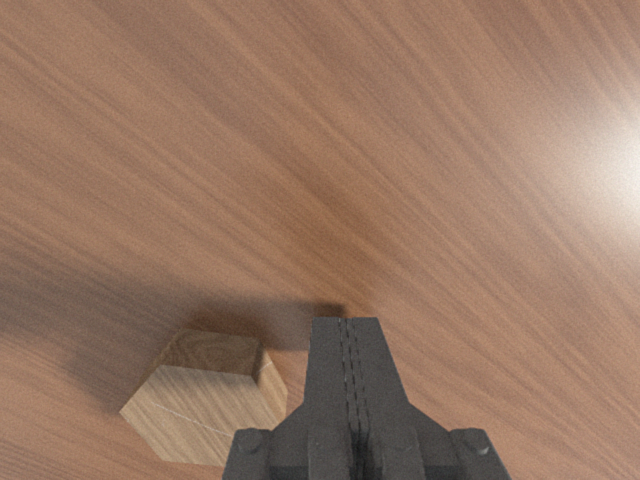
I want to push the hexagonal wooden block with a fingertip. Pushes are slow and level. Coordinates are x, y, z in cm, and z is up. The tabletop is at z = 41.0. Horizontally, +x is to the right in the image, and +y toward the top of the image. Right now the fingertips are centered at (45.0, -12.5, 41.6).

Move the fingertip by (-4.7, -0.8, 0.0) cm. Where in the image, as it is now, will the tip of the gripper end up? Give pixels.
(202, 362)

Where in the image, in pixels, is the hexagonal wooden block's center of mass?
(210, 400)

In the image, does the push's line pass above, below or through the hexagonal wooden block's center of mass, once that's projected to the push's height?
Above it

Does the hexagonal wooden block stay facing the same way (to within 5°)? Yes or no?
No

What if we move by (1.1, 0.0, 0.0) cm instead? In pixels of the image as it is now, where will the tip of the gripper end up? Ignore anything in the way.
(377, 342)

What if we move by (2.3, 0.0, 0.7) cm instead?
(419, 358)

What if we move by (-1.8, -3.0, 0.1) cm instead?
(291, 406)

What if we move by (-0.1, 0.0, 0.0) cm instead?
(340, 342)
